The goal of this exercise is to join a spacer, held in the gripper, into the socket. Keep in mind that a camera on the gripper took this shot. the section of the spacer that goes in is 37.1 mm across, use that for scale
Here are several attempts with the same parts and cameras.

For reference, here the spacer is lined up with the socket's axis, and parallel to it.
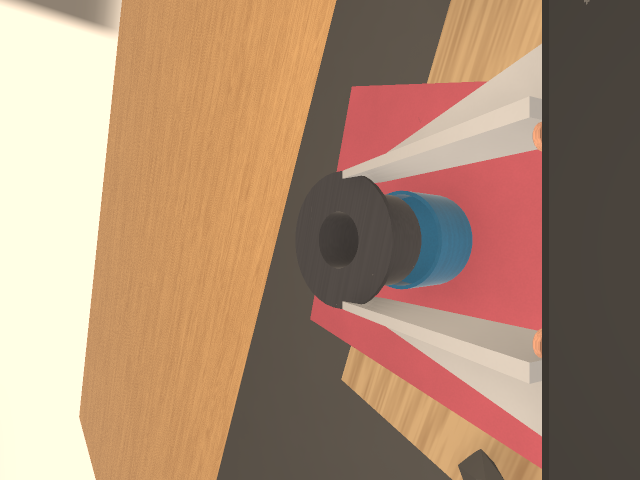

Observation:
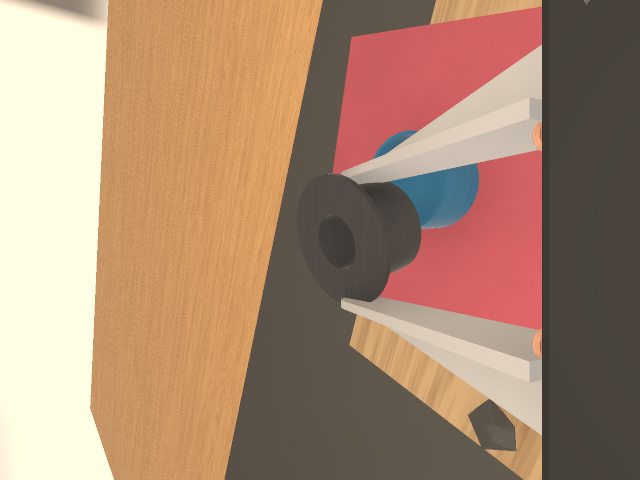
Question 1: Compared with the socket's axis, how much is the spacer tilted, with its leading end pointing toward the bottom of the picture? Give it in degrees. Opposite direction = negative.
-12

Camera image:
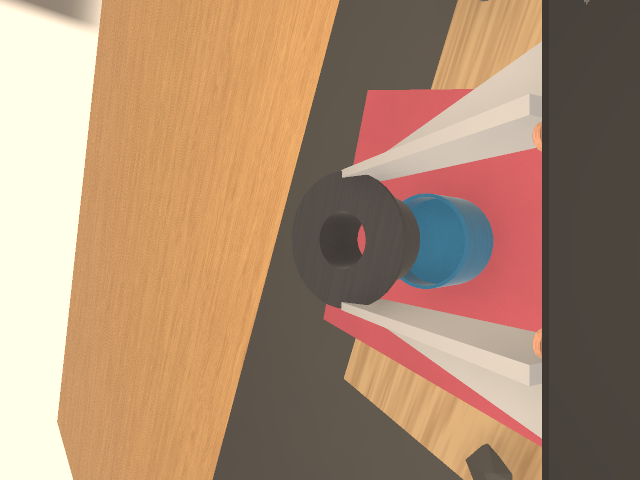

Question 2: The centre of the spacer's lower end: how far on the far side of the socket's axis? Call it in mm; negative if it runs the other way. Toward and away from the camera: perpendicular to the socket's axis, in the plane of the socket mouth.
7.4

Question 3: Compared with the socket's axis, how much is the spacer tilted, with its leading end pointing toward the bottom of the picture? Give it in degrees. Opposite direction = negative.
-1

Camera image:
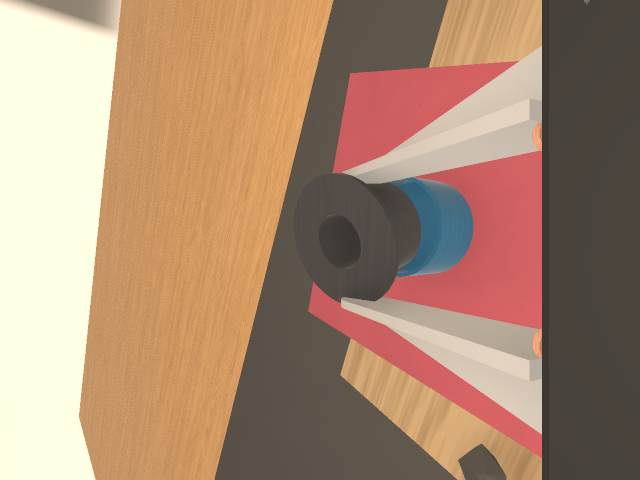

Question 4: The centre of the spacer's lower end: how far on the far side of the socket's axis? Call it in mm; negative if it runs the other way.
2.6

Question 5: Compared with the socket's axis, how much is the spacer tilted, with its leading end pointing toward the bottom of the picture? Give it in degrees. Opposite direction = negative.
-15

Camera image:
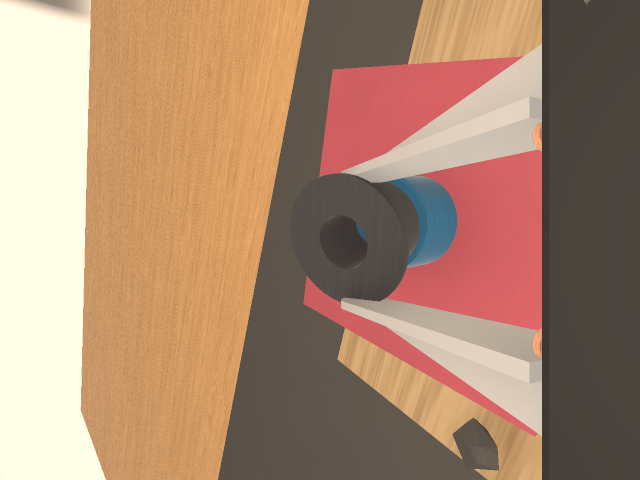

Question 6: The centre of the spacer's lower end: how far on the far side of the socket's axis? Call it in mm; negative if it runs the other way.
-3.0

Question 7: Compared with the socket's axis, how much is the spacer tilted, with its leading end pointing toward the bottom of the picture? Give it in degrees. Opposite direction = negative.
-13

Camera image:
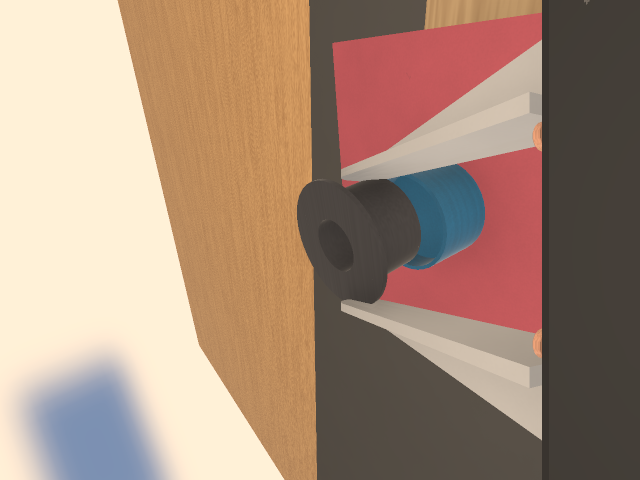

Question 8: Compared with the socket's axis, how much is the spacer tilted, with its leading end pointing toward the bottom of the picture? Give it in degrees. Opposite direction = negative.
-3

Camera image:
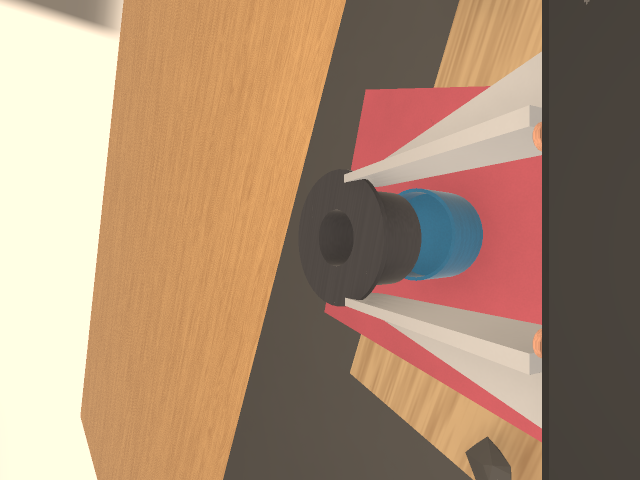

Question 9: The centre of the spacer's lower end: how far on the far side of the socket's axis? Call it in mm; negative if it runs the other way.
-3.8

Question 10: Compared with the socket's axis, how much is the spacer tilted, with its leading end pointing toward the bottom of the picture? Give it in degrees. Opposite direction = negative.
0

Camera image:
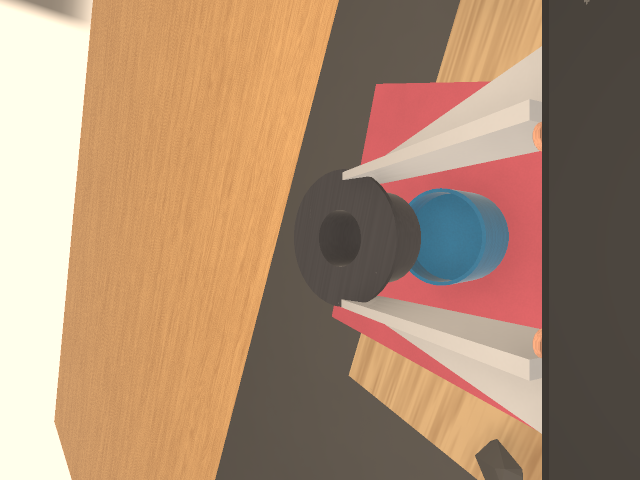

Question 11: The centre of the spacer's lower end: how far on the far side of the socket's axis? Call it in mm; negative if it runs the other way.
12.1

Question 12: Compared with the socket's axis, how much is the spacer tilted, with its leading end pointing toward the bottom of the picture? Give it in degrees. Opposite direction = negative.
0
